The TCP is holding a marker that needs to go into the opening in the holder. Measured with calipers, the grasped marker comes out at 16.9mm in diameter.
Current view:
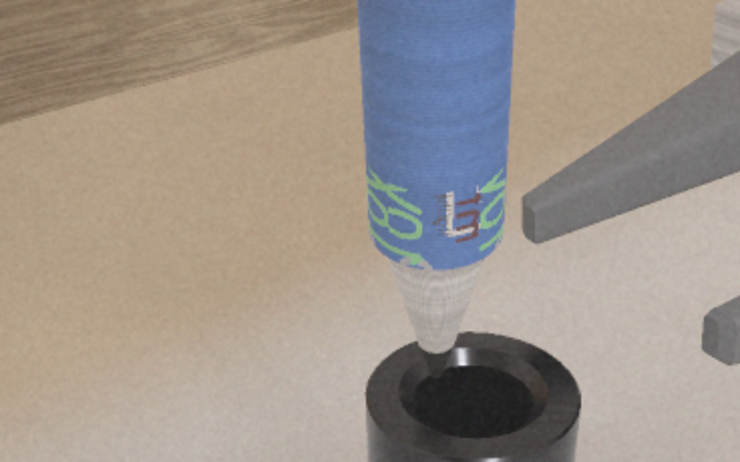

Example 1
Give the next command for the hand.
Tilt the marker's rear end 8 deg away from the camera, pivoting on its lower end. Shift the marker 5 mm right and 1 mm towards the camera. Then guide it straight in.
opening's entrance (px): (473, 390)
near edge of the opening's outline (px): (473, 429)
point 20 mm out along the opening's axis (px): (478, 268)
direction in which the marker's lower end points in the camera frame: [0.00, 0.72, 0.69]
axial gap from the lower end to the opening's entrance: 2 mm
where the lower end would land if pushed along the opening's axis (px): (436, 383)
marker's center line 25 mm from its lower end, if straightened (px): (438, 217)
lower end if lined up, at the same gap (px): (473, 380)
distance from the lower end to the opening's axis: 5 mm
